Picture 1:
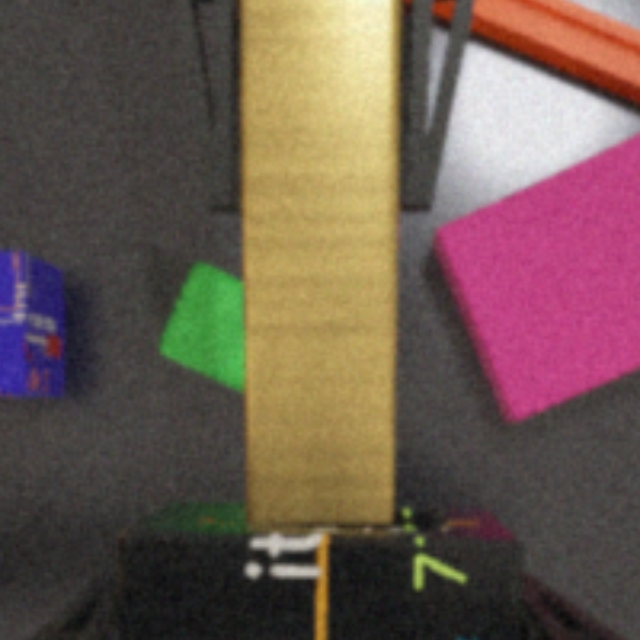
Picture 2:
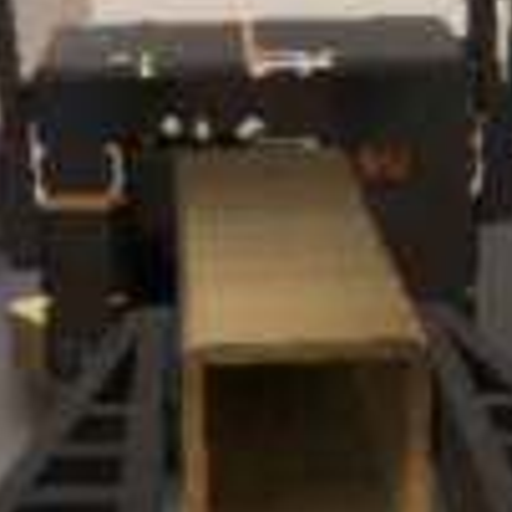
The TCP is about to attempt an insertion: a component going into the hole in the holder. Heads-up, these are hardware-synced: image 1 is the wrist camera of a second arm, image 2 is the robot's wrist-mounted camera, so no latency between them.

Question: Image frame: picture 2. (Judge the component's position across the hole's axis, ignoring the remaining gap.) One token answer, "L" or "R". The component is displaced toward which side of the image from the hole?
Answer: R
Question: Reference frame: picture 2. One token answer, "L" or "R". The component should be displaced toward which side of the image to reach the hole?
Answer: L
